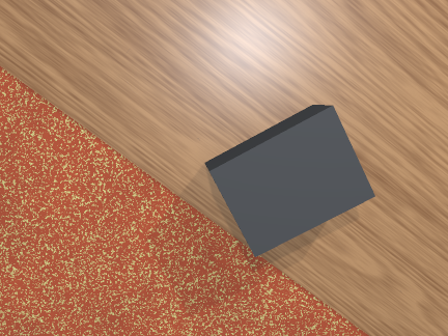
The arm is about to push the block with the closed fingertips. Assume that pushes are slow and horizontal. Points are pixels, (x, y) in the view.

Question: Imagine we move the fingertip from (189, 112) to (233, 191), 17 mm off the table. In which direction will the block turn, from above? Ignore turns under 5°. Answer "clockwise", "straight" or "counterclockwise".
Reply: counterclockwise
